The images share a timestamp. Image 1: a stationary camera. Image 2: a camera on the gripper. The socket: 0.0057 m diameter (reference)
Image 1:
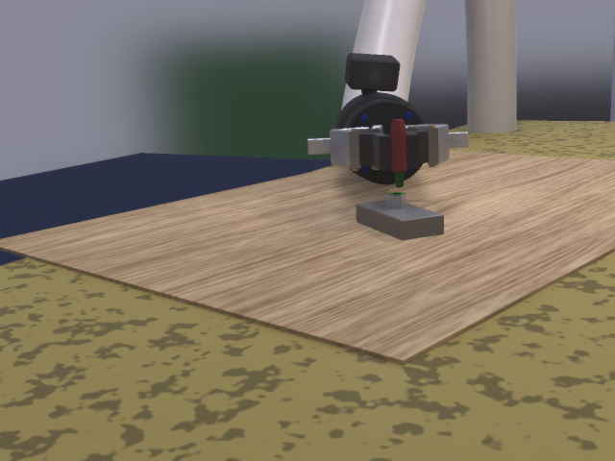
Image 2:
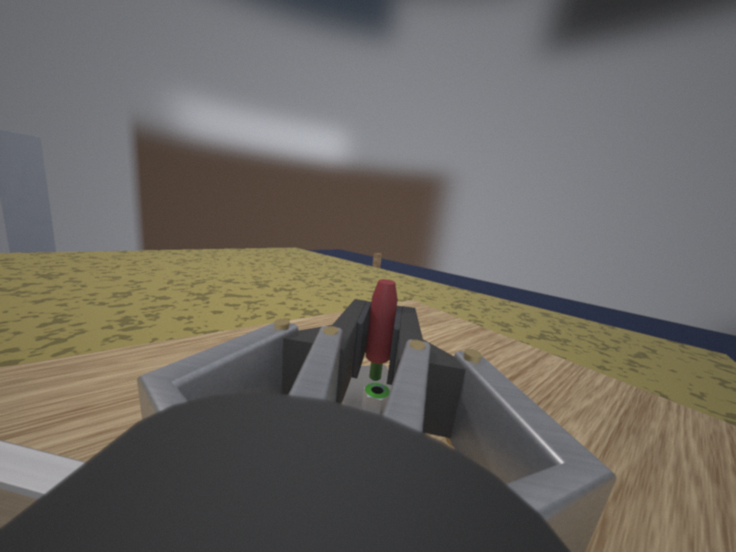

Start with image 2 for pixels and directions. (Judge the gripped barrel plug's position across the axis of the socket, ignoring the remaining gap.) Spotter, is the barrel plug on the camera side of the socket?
No
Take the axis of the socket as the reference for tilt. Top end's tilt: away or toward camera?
toward
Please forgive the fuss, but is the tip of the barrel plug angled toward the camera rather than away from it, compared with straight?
No
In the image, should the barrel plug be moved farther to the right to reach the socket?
Yes
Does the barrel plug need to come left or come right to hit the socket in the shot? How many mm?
Right, 1.7 mm
